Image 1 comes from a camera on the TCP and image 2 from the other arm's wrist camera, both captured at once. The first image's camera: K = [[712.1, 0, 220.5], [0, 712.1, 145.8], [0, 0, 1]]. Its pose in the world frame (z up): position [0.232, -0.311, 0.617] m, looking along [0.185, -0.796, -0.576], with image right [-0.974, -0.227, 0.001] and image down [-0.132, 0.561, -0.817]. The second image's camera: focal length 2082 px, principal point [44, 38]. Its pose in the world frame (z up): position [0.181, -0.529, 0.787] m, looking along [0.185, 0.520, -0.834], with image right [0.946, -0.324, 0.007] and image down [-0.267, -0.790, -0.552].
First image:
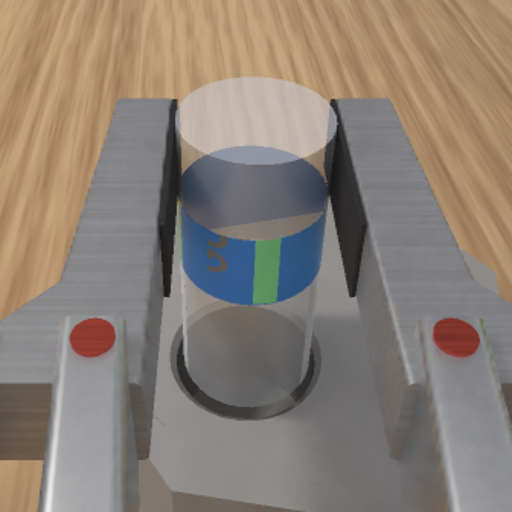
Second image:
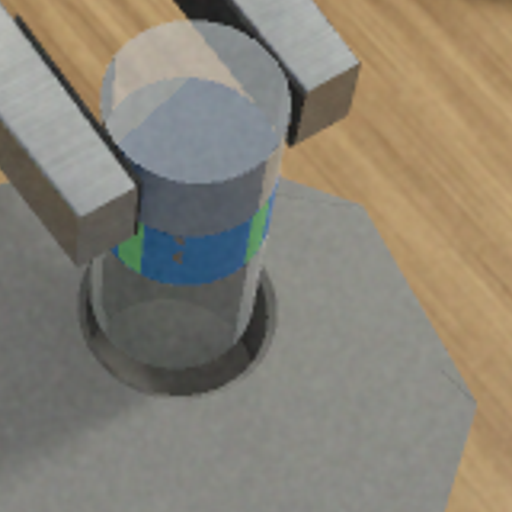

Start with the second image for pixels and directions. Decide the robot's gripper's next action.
It's lined up and straight, so push it straight in.
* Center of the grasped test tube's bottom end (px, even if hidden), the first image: [246, 355]
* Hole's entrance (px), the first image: [245, 353]
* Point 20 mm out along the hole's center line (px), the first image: [247, 283]
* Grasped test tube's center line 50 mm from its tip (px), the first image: [254, 151]
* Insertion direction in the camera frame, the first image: [0.00, 0.82, 0.58]
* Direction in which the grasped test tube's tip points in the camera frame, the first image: [-0.01, 0.82, 0.58]
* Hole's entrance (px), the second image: [177, 307]
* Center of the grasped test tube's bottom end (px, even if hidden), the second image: [171, 296]
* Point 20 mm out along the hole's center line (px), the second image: [185, 245]
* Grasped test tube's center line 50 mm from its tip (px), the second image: [192, 125]
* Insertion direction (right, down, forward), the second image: [-0.01, 0.55, 0.83]
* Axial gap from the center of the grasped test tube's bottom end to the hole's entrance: 1.2 mm
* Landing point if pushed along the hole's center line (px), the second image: [171, 299]
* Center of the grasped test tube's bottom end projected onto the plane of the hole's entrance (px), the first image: [246, 359]
